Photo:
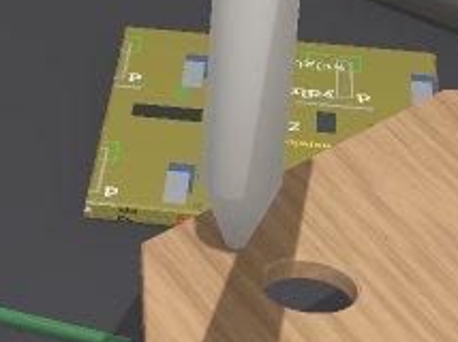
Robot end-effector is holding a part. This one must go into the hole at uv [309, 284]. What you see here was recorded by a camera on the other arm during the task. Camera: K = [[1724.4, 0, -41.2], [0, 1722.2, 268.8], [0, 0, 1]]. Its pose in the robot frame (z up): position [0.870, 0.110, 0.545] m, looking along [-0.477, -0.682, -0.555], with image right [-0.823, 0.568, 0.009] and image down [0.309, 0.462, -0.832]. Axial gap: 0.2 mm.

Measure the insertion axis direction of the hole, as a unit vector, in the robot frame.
[0.00, 0.00, -1.00]
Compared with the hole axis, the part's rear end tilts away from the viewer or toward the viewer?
away
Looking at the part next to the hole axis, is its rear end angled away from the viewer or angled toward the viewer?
away
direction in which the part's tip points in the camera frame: [0.01, 0.86, 0.51]
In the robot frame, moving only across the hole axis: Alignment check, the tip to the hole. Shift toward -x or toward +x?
-x
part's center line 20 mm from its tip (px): [244, 136]
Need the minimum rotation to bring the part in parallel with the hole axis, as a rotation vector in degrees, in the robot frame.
[-3, 1, 0]
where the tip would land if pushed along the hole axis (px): [235, 244]
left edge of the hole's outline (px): [262, 278]
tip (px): [235, 243]
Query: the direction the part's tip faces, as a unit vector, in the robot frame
[0.01, 0.05, -1.00]
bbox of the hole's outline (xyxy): [262, 258, 357, 311]
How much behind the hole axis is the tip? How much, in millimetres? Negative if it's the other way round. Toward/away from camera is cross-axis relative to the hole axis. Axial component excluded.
9.0
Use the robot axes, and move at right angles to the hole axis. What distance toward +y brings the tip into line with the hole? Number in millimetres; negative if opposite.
15.4
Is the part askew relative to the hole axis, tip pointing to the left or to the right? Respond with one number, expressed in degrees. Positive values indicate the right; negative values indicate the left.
2
